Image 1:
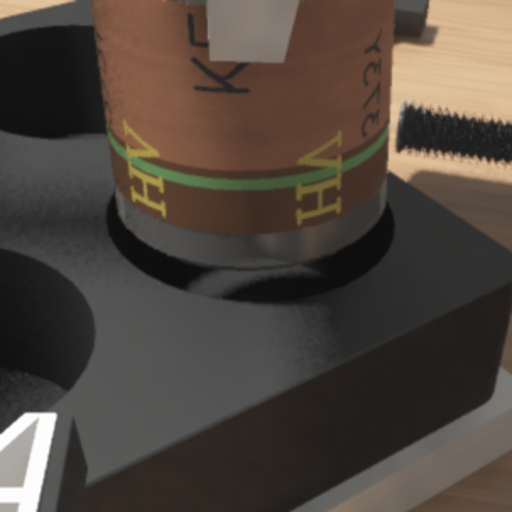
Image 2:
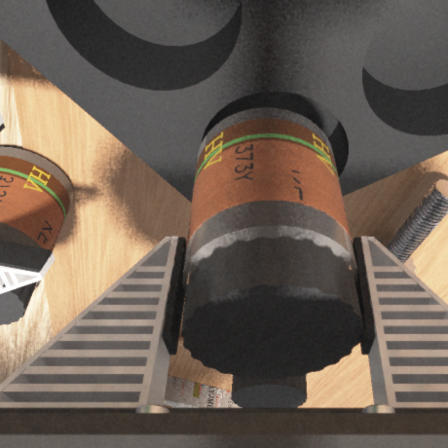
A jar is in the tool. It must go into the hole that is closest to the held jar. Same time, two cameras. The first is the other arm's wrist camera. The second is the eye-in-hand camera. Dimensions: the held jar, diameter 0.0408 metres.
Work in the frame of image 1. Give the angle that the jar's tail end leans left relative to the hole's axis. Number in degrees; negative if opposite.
3

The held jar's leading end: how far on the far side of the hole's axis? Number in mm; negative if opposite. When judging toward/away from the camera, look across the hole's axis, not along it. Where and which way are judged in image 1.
-2.8

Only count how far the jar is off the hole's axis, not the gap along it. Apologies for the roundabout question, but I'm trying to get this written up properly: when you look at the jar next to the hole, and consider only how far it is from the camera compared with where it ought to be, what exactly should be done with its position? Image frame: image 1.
Move it farther from the camera

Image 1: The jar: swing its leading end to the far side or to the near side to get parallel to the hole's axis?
Far side

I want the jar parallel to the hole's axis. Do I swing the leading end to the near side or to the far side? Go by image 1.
Far side
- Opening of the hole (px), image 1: (251, 215)
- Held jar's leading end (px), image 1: (252, 204)
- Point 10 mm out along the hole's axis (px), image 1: (253, 158)
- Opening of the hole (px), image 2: (274, 155)
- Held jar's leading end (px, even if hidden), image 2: (265, 163)
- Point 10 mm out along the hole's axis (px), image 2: (274, 178)
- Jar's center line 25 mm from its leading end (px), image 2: (268, 222)
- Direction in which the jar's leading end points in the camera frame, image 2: [-0.04, -0.73, 0.68]
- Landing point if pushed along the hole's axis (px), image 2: (265, 155)
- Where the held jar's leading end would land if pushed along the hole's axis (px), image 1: (252, 224)
